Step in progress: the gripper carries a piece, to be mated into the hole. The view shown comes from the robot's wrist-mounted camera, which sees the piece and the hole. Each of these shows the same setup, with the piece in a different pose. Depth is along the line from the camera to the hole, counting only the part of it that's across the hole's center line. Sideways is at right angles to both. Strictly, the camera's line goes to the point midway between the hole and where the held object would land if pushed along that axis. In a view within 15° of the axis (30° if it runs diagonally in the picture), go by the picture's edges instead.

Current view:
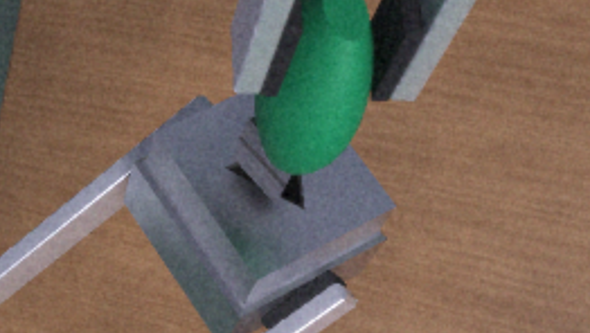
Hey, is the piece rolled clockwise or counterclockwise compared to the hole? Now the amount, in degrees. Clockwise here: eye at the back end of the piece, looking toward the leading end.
Clockwise, 23 degrees
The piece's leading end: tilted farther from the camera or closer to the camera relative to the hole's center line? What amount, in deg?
0 degrees
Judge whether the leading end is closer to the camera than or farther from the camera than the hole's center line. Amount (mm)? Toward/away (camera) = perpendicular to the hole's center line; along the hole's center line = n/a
Closer, 3 mm

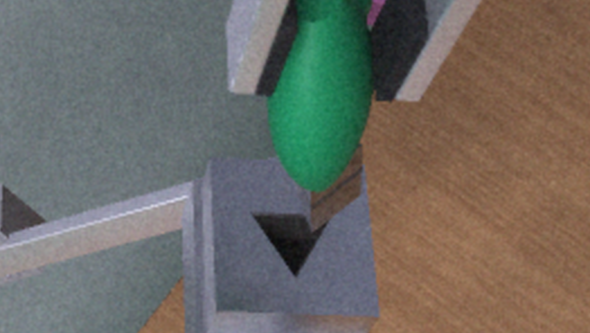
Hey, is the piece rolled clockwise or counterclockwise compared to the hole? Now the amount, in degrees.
Clockwise, 20 degrees
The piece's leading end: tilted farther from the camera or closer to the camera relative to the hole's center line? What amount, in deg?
Closer, 5 degrees
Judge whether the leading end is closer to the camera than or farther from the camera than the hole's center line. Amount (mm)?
Closer, 4 mm

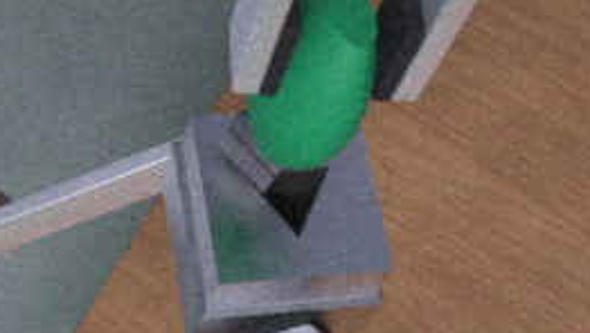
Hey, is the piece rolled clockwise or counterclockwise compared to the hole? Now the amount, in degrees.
Counterclockwise, 6 degrees
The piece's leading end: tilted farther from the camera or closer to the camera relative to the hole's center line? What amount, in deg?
0 degrees
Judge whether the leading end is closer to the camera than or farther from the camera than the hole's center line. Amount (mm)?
Farther, 2 mm

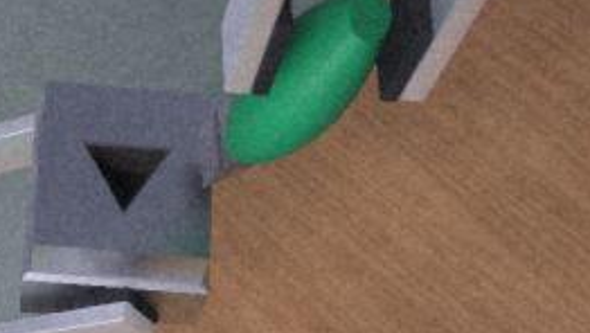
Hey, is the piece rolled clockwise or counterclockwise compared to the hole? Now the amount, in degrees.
Clockwise, 24 degrees
